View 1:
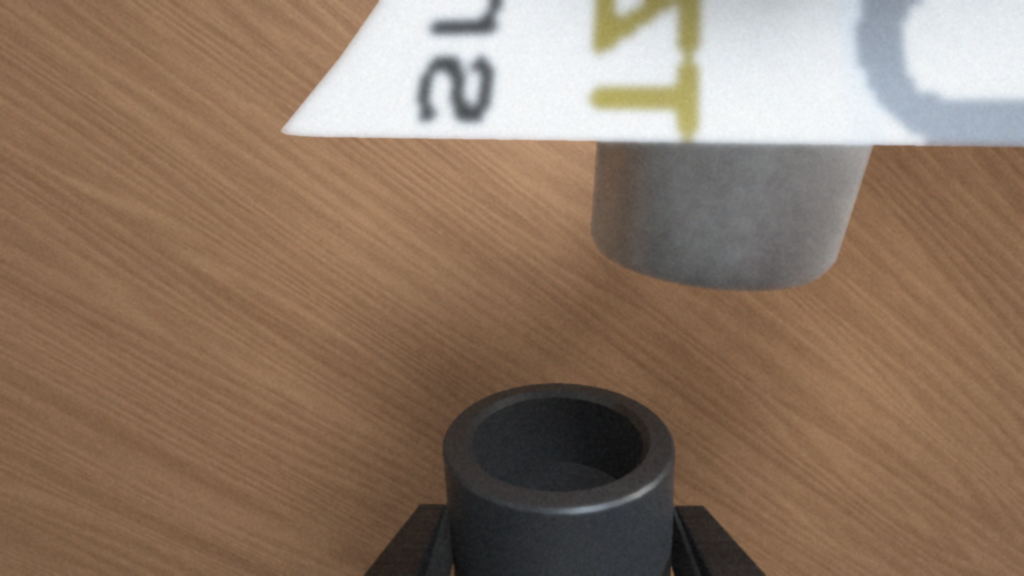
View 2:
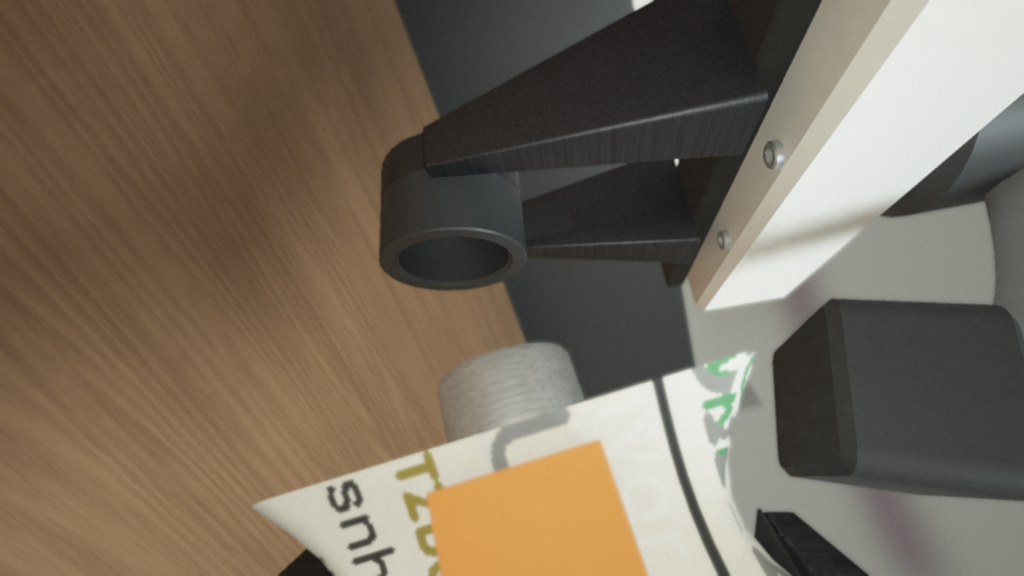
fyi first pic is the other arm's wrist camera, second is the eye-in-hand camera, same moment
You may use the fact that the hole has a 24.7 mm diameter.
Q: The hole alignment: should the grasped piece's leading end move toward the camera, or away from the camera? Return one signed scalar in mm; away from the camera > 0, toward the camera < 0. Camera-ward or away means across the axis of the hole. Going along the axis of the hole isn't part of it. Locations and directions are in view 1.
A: 9.7
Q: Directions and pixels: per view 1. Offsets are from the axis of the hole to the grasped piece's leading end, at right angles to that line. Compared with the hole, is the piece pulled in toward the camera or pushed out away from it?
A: Pulled in
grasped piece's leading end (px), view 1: (701, 246)
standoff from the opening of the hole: 28.2 mm
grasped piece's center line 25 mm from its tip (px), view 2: (548, 533)
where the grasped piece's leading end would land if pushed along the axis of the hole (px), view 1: (690, 485)
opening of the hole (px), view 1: (555, 430)
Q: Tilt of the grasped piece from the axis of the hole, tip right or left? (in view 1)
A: left
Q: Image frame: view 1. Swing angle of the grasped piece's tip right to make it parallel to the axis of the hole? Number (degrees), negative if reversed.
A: 5.1
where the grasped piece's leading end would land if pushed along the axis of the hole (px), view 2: (491, 223)
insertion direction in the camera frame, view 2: [-0.09, -0.93, 0.36]
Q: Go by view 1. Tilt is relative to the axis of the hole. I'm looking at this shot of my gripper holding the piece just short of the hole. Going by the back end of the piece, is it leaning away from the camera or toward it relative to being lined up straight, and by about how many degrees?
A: Toward the camera, 11.0°
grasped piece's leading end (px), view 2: (502, 370)
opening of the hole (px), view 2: (454, 264)
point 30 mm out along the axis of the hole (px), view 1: (548, 225)
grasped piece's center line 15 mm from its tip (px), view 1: (730, 87)
